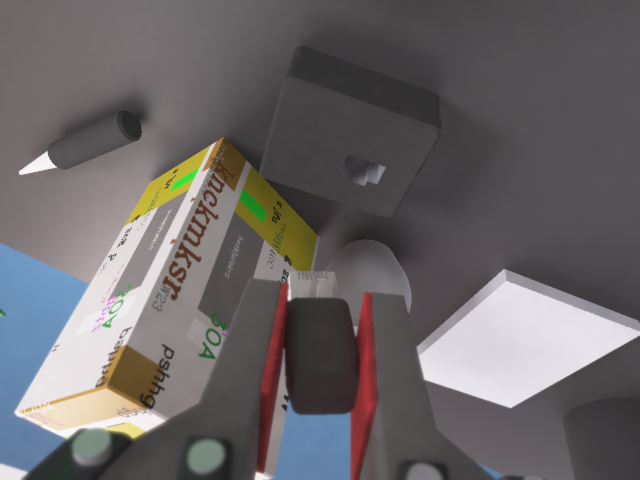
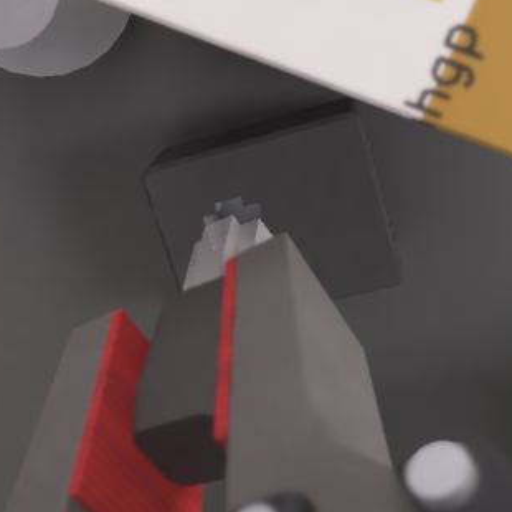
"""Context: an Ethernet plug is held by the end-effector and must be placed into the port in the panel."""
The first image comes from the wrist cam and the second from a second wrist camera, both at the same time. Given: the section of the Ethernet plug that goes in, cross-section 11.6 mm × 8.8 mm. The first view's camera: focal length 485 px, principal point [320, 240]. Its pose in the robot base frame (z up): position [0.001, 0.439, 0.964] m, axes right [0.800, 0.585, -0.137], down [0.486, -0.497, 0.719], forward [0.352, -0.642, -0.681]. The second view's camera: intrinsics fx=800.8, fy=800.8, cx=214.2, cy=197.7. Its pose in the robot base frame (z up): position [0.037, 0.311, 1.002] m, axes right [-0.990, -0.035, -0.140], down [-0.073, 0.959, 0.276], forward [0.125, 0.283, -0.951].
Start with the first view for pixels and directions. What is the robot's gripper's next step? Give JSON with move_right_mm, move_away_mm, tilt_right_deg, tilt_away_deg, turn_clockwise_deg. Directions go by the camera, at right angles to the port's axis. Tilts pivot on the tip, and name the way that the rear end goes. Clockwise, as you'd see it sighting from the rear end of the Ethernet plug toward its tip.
{"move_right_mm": 9.4, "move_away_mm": -6.6, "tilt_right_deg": -11, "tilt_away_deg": 17, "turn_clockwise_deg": 12}
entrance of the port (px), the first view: [362, 169]
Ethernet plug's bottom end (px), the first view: [310, 281]
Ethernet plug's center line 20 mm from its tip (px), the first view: [317, 333]
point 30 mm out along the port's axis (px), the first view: [353, 240]
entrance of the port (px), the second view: [235, 226]
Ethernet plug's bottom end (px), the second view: [238, 244]
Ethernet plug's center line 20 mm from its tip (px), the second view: [217, 341]
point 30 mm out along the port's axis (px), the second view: [215, 280]
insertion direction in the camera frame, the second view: [0.14, -0.28, 0.95]
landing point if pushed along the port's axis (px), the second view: [260, 178]
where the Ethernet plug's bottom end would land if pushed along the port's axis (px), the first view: [330, 181]
